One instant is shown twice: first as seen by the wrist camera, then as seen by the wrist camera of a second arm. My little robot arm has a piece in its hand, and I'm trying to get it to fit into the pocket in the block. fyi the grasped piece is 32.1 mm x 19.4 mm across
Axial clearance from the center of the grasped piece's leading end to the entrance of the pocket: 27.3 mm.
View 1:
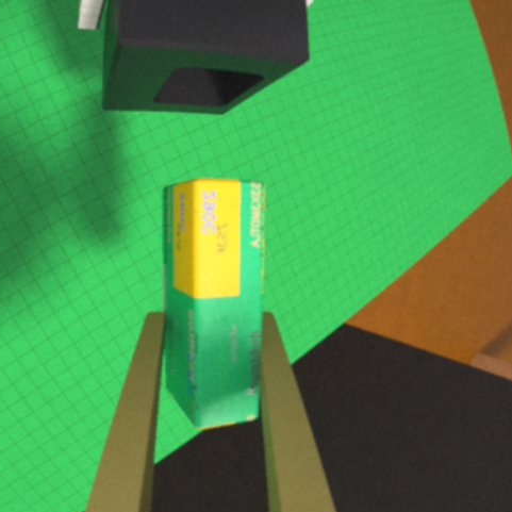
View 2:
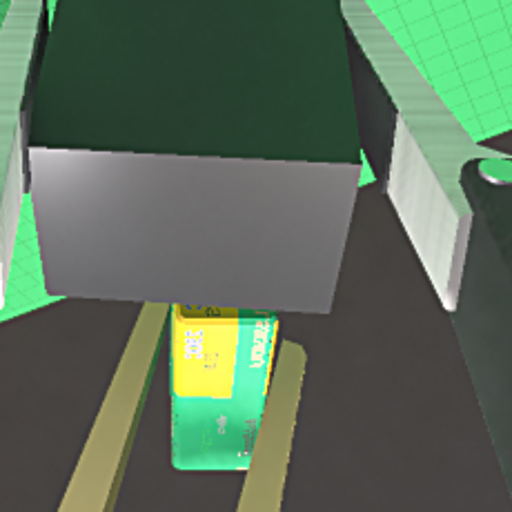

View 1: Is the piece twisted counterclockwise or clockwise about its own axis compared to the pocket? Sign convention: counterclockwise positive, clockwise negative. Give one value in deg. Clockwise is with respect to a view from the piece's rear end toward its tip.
-4
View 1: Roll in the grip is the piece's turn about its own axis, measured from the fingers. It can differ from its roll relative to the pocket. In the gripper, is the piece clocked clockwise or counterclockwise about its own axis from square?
clockwise
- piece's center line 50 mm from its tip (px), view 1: (208, 355)
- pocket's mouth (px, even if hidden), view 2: (220, 158)
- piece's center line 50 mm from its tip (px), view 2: (212, 372)
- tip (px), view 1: (209, 183)
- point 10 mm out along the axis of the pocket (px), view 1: (203, 122)
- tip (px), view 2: (222, 249)
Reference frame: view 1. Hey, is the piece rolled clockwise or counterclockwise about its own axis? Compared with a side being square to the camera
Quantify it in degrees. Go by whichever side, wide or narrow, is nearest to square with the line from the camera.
clockwise, 21°
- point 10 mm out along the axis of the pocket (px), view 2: (217, 193)
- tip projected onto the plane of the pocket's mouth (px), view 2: (228, 160)
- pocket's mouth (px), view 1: (203, 89)
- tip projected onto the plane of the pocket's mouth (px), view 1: (208, 89)
